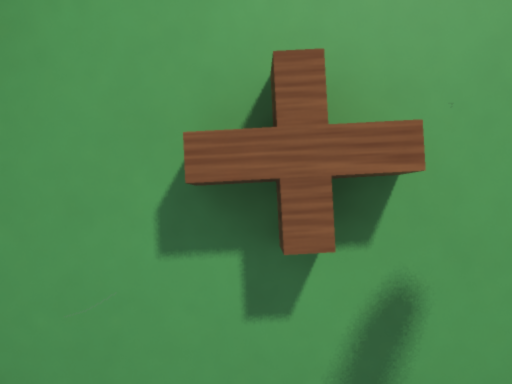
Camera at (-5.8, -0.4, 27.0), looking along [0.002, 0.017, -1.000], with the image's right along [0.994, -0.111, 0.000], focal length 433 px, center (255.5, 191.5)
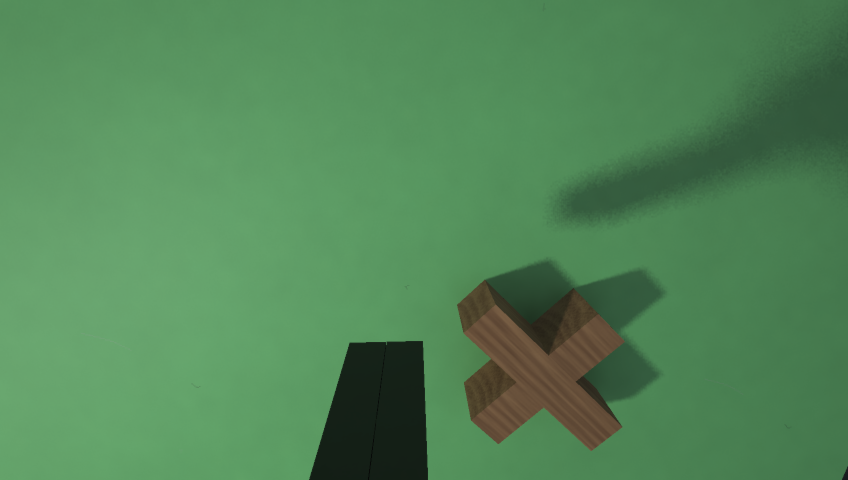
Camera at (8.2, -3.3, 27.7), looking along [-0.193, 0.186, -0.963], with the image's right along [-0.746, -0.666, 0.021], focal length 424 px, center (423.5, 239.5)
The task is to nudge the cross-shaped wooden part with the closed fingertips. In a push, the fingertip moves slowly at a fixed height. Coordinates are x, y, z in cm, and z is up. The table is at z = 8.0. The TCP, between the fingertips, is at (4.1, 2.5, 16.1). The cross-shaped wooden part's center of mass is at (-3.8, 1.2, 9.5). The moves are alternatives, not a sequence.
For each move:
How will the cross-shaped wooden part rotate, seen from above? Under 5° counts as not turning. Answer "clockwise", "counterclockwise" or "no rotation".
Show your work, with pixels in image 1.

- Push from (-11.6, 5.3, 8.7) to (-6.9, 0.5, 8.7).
Center of mass: (300, 155)
Path: (103, 81) to (226, 181)
Looking along the push, its line passes 2.7 cm right of the center of mass.
Pushing on the right turns it counterclockwise.
Answer: counterclockwise

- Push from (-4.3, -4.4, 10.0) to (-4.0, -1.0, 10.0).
Center of mass: (300, 155)
Path: (303, 297) to (302, 210)
The line of the push goes through the center of mass.
That leaves almost no lever to turn it.
Answer: no rotation

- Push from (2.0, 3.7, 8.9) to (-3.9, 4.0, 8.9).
Center of mass: (300, 155)
Path: (428, 82) to (288, 90)
Looking along the push, its line passes 2.8 cm right of the center of mass.
Pushing on the right turns it counterclockwise.
Answer: counterclockwise

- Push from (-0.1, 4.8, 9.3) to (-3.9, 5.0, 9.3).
Center of mass: (300, 155)
Path: (378, 60) to (285, 64)
Looking along the push, its line passes 3.8 cm right of the center of mass.
Pushing on the right turns it counterclockwise.
Answer: counterclockwise

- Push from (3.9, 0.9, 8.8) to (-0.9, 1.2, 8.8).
Center of mass: (300, 155)
Path: (479, 143) to (365, 149)
Looking along the push, its line passes 0.1 cm right of the center of mass.
That leaves almost no lever to turn it.
Answer: no rotation

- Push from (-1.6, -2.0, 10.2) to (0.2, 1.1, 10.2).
Center of mass: (300, 155)
Path: (366, 229) to (402, 145)
Looking along the push, its line passes 3.5 cm right of the center of mass.
Pushing on the right turns it counterclockwise.
Answer: counterclockwise

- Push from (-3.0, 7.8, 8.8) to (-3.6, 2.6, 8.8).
Center of mass: (300, 155)
Path: (299, 0) to (298, 123)
The line of the push goes through the center of mass.
That leaves almost no lever to turn it.
Answer: no rotation

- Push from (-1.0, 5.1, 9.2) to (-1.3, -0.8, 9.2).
Center of mass: (300, 155)
Path: (356, 55) to (364, 197)
Looking along the push, its line passes 2.6 cm left of the center of mass.
Pushing on the left turns it clockwise.
Answer: clockwise
